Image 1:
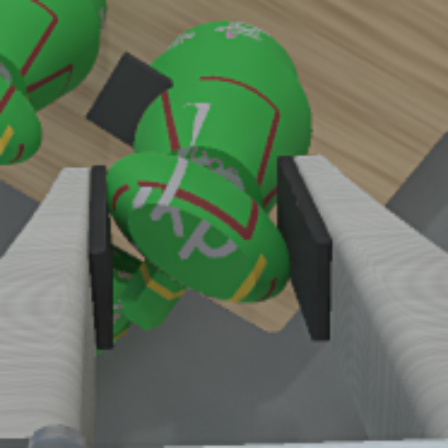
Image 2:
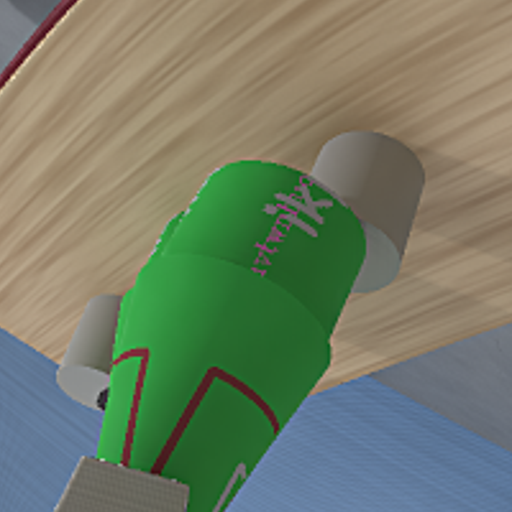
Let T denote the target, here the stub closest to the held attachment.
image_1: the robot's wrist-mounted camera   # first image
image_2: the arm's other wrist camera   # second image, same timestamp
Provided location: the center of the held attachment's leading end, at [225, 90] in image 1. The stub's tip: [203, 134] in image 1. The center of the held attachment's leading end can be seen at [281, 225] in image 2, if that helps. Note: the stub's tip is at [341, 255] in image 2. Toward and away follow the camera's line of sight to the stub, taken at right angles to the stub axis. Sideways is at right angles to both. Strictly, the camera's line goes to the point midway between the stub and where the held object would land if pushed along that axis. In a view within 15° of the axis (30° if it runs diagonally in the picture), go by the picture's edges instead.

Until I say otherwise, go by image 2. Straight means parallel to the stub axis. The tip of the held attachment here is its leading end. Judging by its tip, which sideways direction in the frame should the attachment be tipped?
Left
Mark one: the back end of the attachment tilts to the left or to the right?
left
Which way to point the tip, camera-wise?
Away from the camera.
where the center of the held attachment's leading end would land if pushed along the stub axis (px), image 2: [285, 217]
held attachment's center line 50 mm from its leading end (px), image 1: [207, 173]
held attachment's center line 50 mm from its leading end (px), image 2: [173, 452]
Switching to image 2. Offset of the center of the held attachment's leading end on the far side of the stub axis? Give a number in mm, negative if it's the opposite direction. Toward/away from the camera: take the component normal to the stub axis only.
-5
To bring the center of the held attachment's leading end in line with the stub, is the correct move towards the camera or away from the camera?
away
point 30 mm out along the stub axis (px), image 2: [302, 379]
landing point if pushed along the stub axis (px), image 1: [225, 86]
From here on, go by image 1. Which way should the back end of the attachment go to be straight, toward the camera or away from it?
Away from the camera, by 5°.
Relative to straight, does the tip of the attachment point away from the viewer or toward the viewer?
away
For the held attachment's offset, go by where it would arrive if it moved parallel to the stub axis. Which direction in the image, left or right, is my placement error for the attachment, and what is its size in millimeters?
Right, 5 mm
